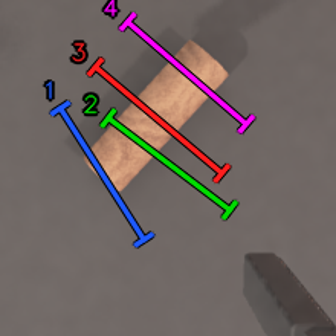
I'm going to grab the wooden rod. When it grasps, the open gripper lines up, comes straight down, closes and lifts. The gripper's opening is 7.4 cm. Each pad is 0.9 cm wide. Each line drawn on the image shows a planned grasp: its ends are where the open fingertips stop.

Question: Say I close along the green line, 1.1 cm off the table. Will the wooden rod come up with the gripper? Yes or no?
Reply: Yes
